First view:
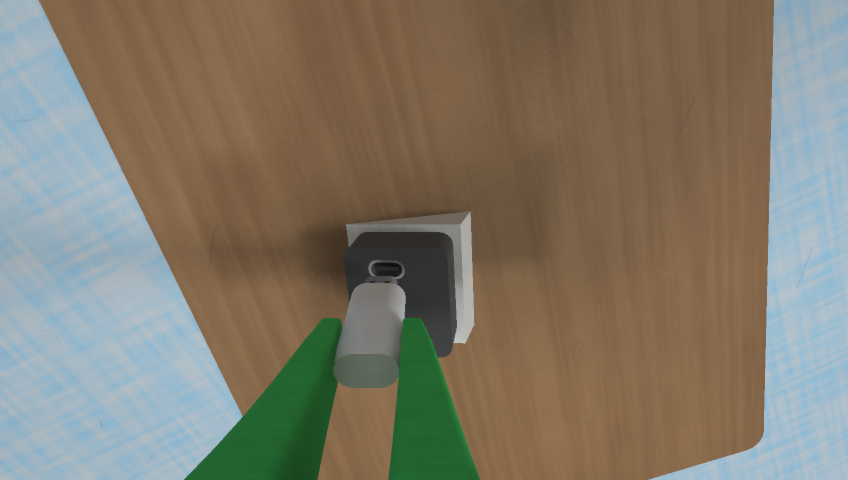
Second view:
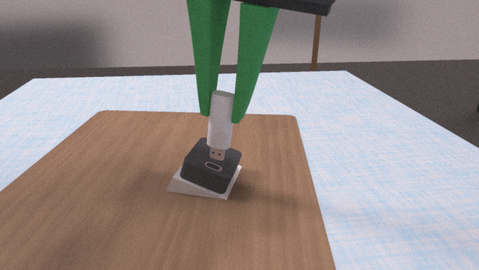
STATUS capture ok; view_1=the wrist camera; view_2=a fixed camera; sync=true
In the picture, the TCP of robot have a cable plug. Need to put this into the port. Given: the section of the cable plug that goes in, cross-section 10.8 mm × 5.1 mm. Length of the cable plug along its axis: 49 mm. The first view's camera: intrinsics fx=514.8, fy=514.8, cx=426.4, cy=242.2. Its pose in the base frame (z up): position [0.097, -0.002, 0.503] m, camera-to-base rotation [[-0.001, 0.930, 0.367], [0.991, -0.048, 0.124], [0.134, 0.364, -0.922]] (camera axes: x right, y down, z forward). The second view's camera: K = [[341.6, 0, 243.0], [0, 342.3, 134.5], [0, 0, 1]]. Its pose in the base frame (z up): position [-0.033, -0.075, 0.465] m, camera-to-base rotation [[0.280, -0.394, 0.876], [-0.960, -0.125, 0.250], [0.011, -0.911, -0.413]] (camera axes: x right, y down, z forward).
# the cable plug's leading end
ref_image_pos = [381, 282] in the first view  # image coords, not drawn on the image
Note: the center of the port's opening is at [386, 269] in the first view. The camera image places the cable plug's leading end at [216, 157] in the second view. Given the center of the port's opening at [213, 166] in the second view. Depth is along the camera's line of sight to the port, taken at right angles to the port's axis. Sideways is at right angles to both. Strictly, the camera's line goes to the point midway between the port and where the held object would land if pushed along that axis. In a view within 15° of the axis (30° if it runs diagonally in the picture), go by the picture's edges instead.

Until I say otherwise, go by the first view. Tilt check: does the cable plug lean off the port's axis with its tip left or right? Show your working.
Tip at [381, 282]
30 mm back along its center line: [373, 329]
If it were straight, that would be at [354, 330]
The difference has a component of 16.1 px right
At about 3.56 px/mm, that's 16.1 / 3.56 = 4.5 mm
Its back end leans asin(4.5 / 30) = 9° that way, so its tip points left
Final answer: left
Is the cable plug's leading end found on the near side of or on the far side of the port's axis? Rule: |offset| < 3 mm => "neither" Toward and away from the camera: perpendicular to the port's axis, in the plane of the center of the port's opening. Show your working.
The first view: tip at [381, 282], port at [386, 269]
The second view: tip at [216, 157], port at [213, 166]
Let g be the gap along the axis, d the offset away from the first view's camera, and s the offset to the right in the first view
s ≈ 0.6 mm
In the first view it looks 4.6 mm out along the axis: 0.49 g + 0.87 d = 4.6
In the second view it looks 6.6 mm out along the axis: 0.83 g + 0.43 d + 0.35 s = 6.6
Solving: g = 7.0 mm, d = 1.3 mm
Final answer: neither
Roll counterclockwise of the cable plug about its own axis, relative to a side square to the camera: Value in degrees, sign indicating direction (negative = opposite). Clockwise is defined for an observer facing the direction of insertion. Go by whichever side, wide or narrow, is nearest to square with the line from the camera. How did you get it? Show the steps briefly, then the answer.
Across its tip, its midline runs from [365, 282] to [397, 282]
Square to the camera, that would run from [365, 280] to [397, 285]
So it's rolled about 10° counterclockwise
Final answer: 10
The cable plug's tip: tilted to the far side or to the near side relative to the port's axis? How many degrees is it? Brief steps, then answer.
Tip at [381, 282]
30 mm back along its center line: [373, 329]
If it were straight, that would be at [354, 330]
The difference has a component of 9.0 px to the near side
At about 2.93 px/mm, that's 9.0 / 2.93 = 3.1 mm
Its back end leans asin(3.1 / 30) = 6° that way, so its tip points to the far side
Final answer: 6° to the far side
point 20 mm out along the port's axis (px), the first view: [370, 297]
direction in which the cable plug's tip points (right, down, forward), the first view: [-0.01, -0.37, 0.93]
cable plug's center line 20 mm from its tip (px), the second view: [219, 133]
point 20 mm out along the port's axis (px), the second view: [221, 143]
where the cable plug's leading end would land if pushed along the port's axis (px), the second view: [214, 165]
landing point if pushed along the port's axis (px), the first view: [386, 273]
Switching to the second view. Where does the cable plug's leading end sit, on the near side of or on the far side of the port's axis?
far side
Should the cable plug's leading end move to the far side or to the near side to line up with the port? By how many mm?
1.5 mm to the near side
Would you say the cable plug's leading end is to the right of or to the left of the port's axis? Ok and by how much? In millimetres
0.4 mm right
